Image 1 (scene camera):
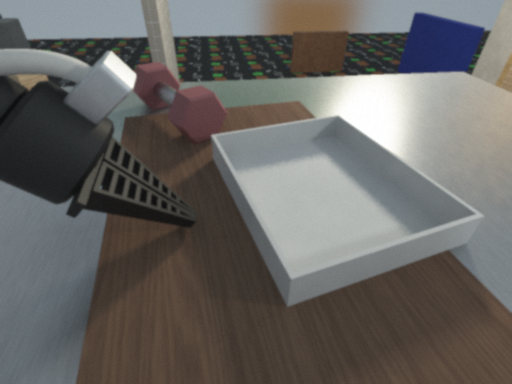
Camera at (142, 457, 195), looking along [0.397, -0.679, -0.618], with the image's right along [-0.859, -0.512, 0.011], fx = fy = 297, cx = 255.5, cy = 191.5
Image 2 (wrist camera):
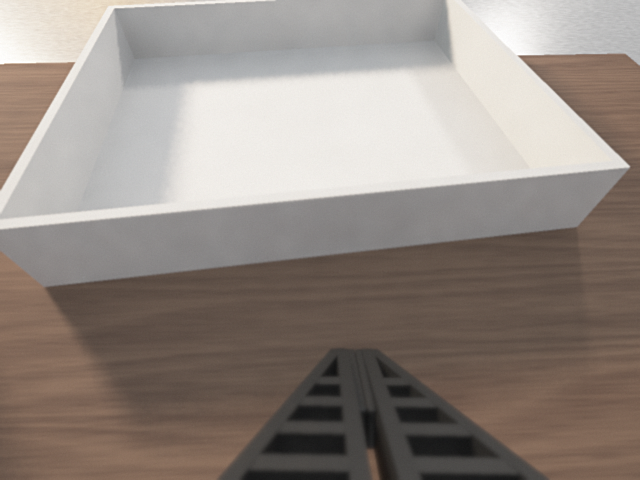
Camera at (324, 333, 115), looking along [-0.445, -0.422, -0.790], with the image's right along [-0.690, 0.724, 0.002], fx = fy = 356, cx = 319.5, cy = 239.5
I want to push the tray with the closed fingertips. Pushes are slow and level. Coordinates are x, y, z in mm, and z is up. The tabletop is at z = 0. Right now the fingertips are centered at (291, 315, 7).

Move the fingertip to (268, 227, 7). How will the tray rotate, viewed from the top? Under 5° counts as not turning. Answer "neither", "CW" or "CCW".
CW
